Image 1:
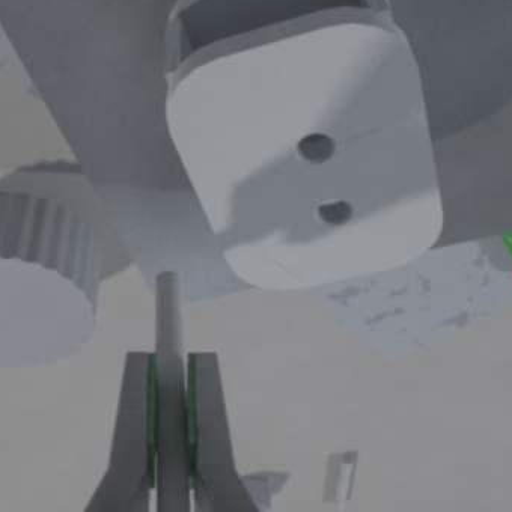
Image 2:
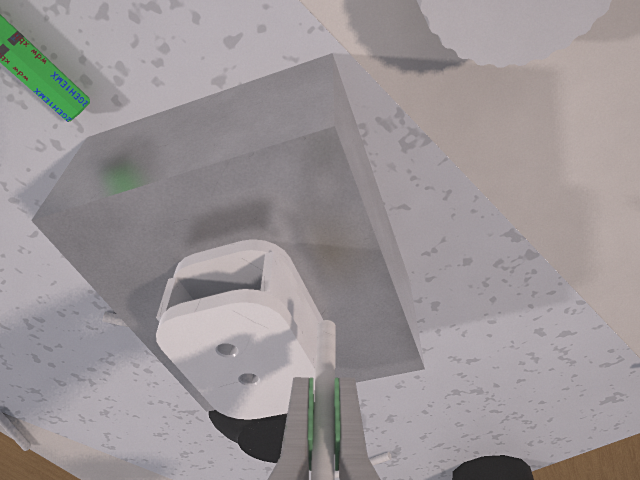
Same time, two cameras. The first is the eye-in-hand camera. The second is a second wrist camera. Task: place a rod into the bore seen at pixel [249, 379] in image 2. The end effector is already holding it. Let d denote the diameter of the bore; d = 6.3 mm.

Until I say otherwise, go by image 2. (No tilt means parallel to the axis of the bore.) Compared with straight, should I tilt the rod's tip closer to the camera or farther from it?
Closer to the camera.

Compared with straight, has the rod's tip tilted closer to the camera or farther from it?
Farther from the camera.

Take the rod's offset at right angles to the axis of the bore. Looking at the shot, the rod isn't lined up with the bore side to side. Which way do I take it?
Left

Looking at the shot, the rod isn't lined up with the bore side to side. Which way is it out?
Right

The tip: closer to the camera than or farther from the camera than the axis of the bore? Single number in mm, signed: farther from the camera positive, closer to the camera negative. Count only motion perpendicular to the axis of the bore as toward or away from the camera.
-34.1

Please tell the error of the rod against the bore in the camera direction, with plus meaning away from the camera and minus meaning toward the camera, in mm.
-34.1 mm

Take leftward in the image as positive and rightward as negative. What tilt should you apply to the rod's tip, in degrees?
2°

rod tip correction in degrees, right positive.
-2

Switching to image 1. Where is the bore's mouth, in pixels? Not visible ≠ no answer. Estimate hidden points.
[314, 149]

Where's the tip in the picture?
[168, 279]

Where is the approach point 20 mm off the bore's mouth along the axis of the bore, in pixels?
[332, 230]

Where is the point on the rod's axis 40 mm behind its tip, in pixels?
[172, 474]

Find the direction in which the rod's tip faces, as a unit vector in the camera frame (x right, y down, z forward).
[-0.02, -0.68, 0.73]

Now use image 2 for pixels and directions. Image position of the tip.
[326, 326]

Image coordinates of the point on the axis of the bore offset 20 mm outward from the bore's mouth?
[242, 434]

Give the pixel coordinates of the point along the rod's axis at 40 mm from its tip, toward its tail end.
[323, 453]

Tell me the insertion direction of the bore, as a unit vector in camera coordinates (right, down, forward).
[0.01, -0.66, 0.75]

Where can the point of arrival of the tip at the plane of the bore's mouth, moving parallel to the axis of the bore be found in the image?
[326, 318]

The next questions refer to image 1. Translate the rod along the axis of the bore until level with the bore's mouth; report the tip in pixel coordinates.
[168, 267]
